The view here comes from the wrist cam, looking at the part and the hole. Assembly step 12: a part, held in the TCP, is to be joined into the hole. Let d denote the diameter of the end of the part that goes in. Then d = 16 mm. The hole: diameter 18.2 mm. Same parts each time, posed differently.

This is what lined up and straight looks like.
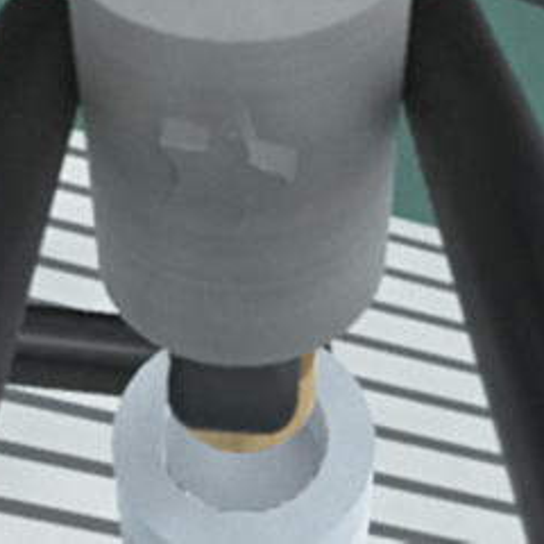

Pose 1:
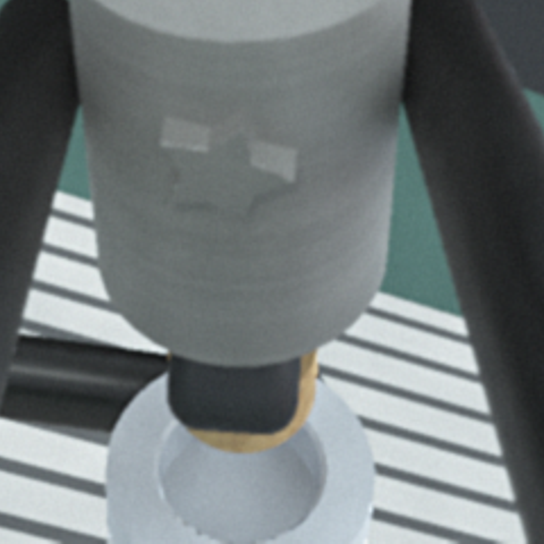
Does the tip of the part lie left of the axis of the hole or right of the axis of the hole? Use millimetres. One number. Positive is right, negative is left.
-0.2
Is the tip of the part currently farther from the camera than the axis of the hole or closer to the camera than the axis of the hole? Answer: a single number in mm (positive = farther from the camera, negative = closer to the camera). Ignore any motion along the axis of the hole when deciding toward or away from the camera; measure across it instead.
3.2

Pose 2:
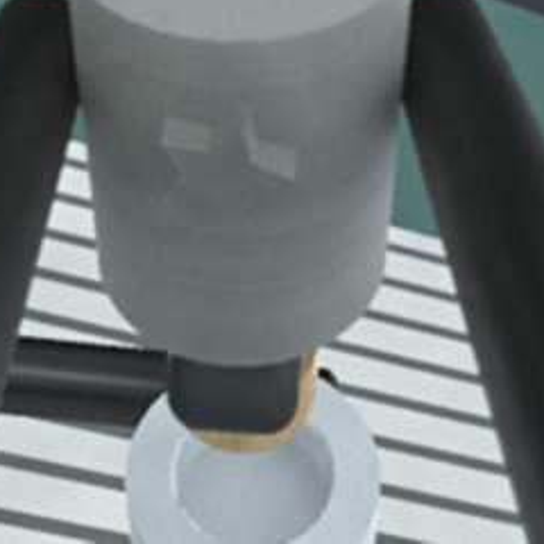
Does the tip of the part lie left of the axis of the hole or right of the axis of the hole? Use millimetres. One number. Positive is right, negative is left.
-1.0
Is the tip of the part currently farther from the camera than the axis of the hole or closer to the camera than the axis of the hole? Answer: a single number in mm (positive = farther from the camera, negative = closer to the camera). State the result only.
-0.2

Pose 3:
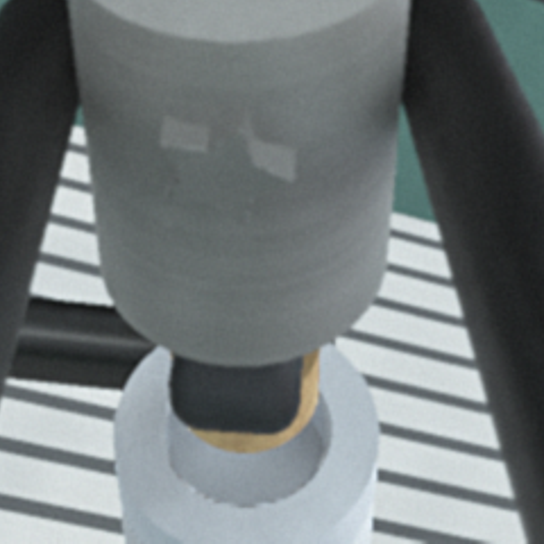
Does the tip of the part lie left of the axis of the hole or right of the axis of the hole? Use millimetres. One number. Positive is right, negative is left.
0.0
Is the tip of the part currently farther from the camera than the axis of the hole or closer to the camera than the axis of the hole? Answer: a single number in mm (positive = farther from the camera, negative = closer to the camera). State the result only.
0.4
